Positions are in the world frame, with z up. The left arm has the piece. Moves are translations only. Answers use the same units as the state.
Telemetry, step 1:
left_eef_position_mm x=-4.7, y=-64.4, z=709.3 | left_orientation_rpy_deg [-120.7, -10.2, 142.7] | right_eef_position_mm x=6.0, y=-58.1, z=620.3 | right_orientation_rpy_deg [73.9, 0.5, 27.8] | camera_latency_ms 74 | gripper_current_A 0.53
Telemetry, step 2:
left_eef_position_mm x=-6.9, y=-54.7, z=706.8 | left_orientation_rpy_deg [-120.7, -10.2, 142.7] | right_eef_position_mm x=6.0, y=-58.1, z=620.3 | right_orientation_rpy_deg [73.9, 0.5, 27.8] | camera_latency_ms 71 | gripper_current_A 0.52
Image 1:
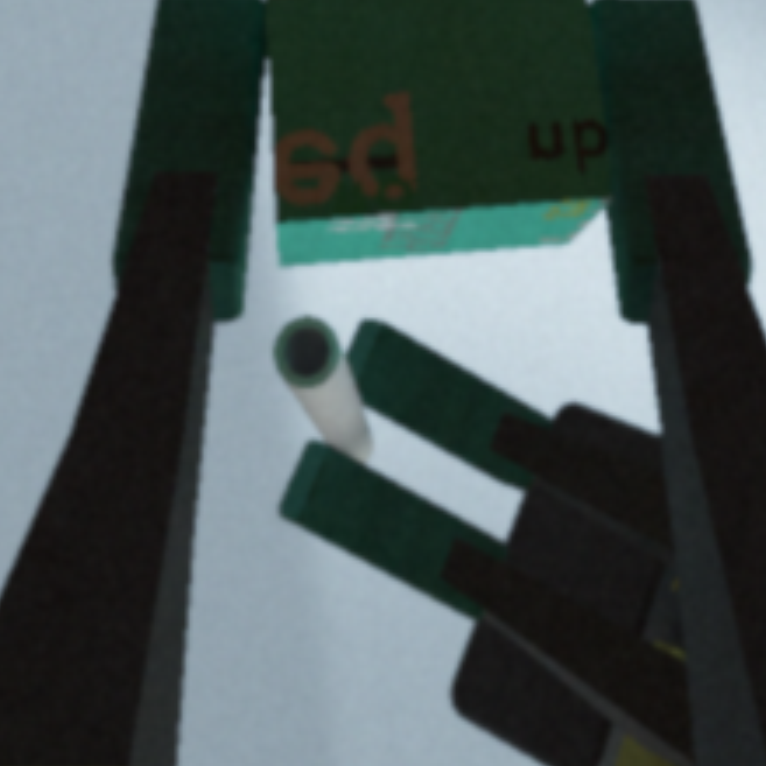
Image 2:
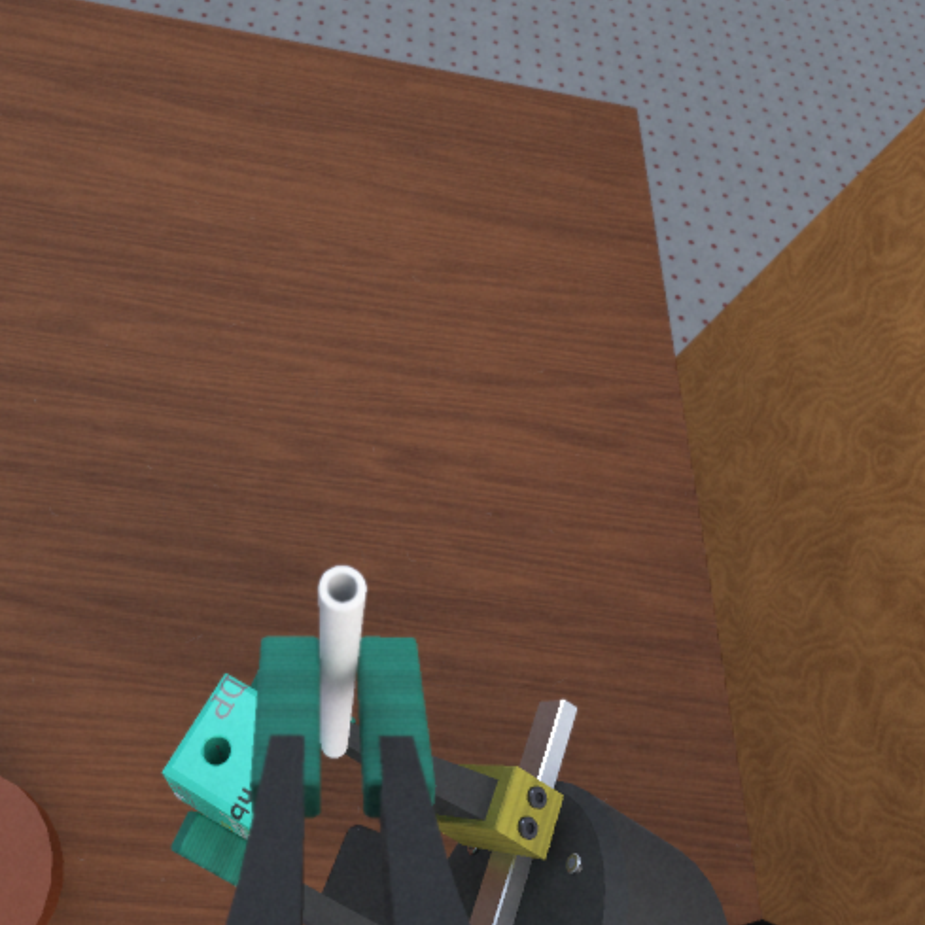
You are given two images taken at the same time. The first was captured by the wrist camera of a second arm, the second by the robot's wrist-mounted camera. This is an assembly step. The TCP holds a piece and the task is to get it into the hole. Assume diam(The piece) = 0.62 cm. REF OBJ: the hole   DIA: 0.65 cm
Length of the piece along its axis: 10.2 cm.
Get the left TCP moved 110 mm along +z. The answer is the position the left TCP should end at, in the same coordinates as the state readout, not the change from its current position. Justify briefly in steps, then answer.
Now at x=-6.9, y=-54.7, z=706.8
Move by x=0.0, y=0.0, z=110.0
x: -6.9 + 0.0 = -6.9
y: -54.7 + 0.0 = -54.7
z: 706.8 + 110.0 = 816.8
So: x=-6.9, y=-54.7, z=816.8
